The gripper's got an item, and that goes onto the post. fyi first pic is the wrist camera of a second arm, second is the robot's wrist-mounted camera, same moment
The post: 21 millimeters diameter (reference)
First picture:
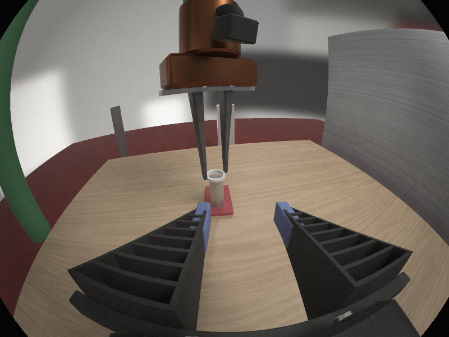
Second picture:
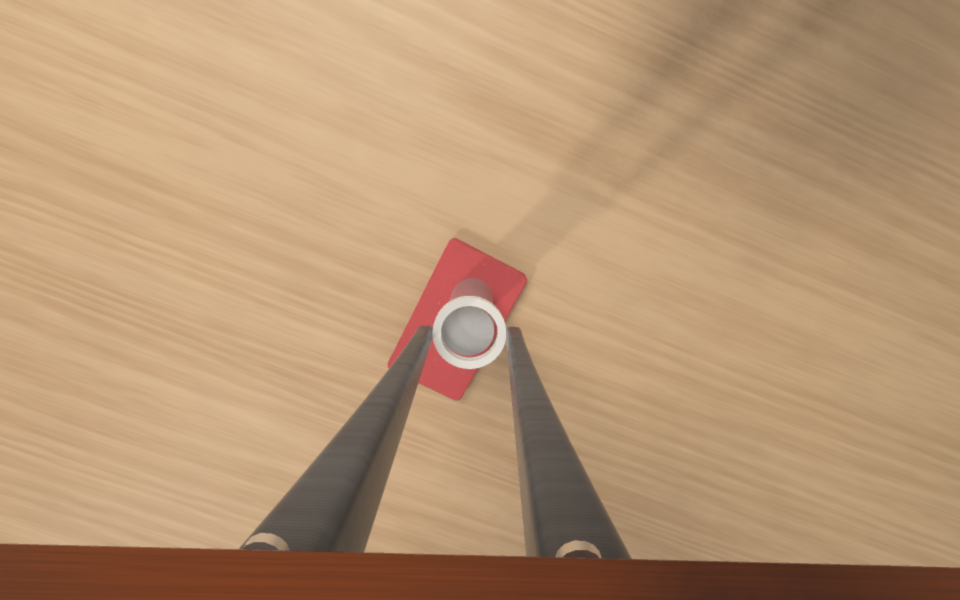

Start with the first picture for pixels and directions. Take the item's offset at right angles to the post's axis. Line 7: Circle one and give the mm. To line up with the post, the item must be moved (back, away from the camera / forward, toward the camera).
Back, away from the camera, 1.2 mm
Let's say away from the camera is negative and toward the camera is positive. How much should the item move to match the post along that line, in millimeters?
-1.2 mm
